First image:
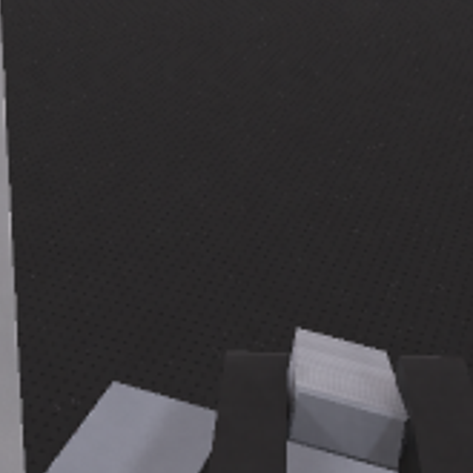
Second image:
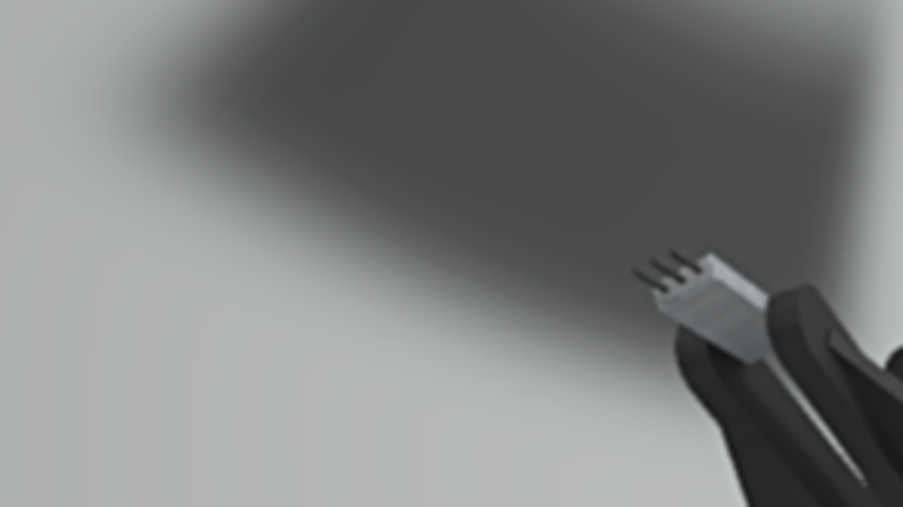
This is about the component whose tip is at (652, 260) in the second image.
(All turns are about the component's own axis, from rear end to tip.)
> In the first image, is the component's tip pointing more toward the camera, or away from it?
away
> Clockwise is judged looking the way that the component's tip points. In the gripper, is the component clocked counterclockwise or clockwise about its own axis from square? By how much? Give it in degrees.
12 degrees clockwise
